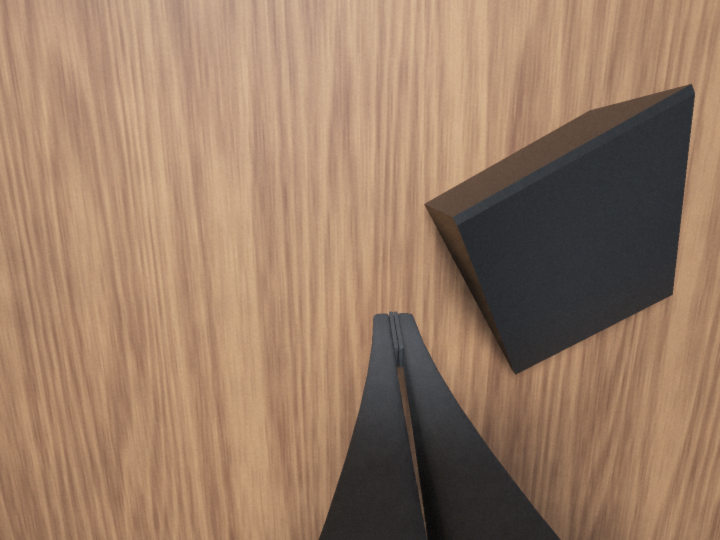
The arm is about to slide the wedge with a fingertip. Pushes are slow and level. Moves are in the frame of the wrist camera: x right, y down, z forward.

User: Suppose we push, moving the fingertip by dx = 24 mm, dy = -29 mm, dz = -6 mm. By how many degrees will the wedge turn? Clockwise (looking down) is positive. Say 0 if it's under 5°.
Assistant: 18

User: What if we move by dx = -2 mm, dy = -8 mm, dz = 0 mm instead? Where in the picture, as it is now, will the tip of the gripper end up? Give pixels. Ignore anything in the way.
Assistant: [383, 291]

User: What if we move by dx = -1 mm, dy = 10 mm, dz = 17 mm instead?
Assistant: [385, 348]

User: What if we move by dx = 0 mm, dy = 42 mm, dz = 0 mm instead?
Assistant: [392, 475]
